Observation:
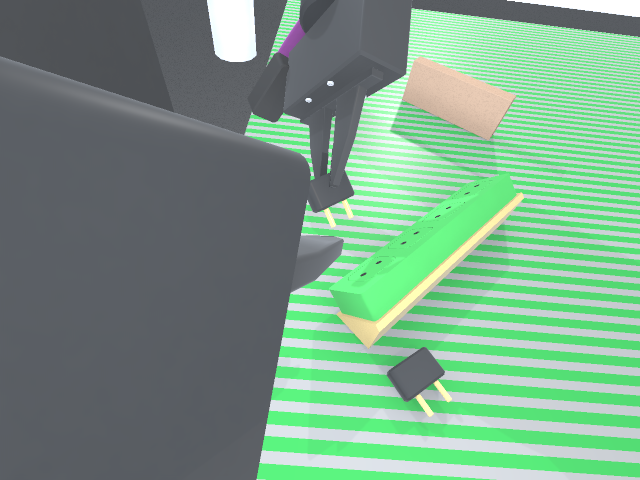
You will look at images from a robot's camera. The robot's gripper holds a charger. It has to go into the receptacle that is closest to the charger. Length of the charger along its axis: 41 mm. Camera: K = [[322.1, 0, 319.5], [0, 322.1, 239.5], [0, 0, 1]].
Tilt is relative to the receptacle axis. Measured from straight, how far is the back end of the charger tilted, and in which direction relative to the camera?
5°, away from the camera
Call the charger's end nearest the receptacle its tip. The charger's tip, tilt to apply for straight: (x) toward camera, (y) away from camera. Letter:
y
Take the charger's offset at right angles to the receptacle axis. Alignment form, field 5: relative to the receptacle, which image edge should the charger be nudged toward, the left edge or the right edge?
Right edge
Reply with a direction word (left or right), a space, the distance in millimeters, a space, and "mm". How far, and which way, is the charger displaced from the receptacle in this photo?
left 3.8 mm
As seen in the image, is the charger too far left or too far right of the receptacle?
Too far left
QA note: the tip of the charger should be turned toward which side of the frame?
Right
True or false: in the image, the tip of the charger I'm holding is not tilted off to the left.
False
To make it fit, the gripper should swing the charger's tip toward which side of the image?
Right
